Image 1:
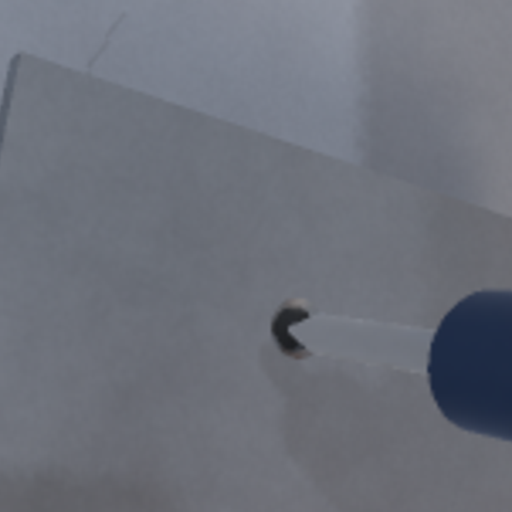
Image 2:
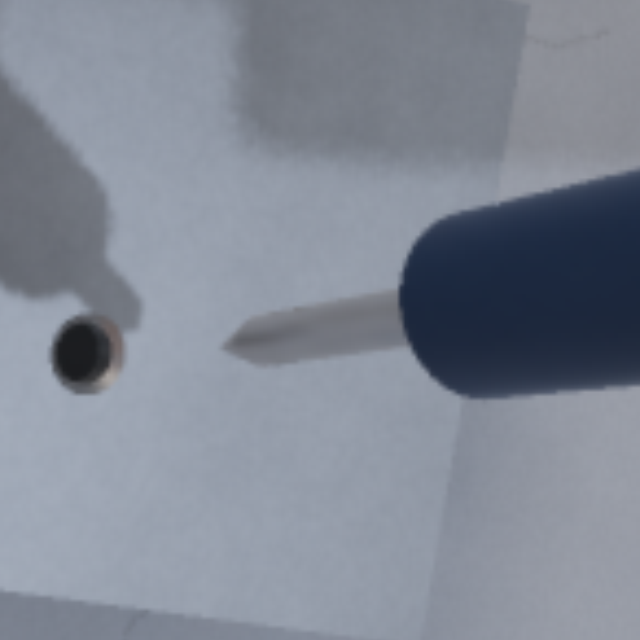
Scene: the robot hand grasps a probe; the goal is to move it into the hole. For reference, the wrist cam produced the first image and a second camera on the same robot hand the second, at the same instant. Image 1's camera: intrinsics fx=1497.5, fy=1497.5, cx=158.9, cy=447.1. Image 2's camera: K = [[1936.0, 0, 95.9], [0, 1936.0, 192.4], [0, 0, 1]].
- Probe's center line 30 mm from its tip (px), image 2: (492, 302)
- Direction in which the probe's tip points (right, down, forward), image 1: [-0.41, -0.15, 0.90]
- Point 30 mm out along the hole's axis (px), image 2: (310, 394)
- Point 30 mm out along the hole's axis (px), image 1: (493, 300)
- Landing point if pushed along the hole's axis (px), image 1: (242, 336)
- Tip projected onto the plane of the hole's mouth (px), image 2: (164, 338)

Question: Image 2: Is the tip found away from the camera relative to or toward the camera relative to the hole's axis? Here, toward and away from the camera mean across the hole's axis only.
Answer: Away

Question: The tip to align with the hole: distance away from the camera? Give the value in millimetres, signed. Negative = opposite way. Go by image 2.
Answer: -5.7
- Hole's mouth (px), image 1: (298, 328)
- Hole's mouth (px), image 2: (88, 354)
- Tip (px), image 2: (224, 347)

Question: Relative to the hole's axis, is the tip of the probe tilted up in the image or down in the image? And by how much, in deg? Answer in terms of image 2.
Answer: Down, 8.6°

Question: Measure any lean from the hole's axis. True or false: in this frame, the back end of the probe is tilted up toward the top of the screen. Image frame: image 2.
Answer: True
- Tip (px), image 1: (290, 329)
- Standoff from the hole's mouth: 9.0 mm
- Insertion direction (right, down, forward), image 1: [-0.42, 0.00, 0.91]
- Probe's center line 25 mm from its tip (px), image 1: (457, 356)
